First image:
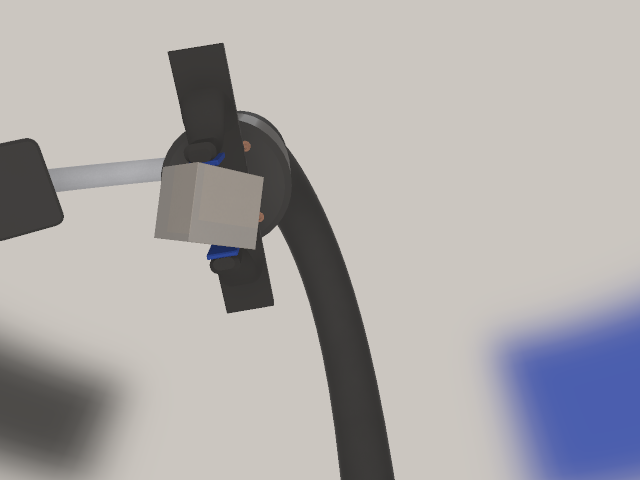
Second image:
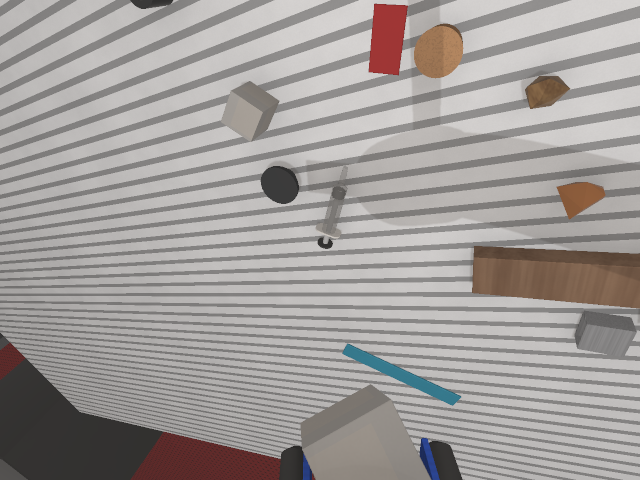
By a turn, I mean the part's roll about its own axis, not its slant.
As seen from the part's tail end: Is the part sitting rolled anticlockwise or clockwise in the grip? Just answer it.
Anticlockwise
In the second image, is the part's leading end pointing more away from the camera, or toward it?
Away
